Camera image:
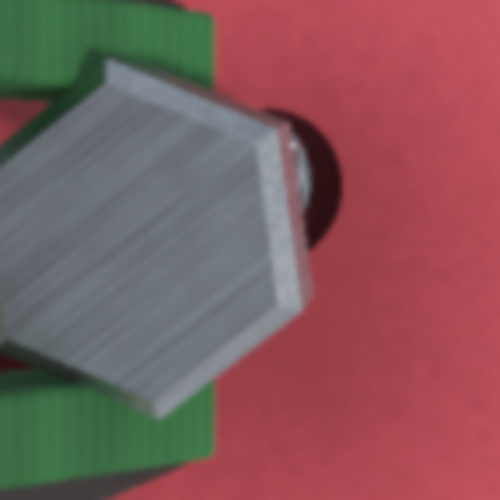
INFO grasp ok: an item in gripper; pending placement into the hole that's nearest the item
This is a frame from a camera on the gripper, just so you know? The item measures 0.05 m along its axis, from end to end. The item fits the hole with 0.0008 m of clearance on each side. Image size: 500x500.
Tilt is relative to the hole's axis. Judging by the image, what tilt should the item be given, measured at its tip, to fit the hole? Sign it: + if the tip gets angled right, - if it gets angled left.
6°

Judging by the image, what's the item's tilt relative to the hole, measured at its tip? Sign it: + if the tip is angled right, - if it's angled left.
-6°

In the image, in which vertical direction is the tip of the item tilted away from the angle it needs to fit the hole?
Up

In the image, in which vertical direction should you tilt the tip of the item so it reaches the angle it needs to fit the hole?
Down

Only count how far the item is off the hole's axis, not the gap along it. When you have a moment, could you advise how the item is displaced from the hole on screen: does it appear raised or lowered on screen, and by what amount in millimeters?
Raised, 0.7 mm

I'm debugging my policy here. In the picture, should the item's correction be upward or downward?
Downward

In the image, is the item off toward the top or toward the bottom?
Top

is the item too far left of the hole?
yes

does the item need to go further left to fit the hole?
no
